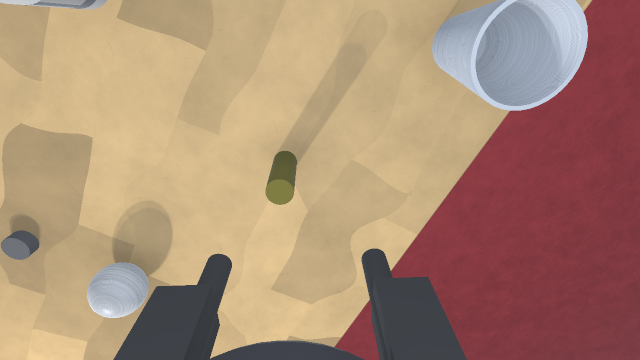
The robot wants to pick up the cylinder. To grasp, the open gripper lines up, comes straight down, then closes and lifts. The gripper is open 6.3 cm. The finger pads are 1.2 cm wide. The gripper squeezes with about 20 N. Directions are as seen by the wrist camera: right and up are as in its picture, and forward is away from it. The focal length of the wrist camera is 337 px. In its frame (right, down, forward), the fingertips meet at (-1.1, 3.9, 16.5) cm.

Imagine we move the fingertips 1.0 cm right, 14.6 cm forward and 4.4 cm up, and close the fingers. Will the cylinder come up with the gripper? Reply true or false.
false

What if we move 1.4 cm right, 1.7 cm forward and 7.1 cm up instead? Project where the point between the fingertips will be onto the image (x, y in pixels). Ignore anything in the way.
(325, 121)

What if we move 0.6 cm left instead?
(283, 260)

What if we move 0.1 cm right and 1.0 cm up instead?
(299, 239)

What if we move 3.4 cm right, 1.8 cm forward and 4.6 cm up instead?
(361, 167)

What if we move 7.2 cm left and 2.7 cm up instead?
(149, 205)

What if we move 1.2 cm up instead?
(296, 235)

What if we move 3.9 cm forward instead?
(301, 244)
